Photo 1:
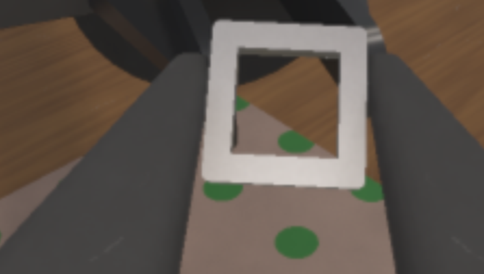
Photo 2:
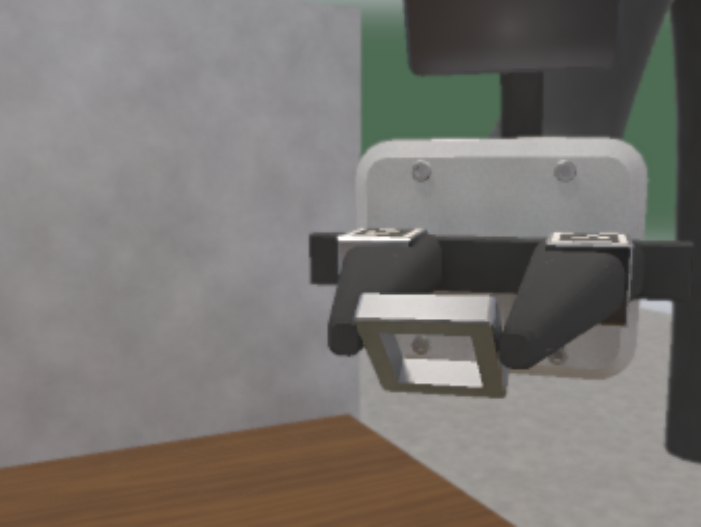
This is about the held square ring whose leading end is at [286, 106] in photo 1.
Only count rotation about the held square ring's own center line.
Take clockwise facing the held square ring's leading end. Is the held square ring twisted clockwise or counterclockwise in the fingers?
counterclockwise
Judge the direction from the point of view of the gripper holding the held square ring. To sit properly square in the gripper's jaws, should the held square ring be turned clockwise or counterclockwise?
counterclockwise
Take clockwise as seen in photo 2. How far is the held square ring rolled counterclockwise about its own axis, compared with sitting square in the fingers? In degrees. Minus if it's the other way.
2.8
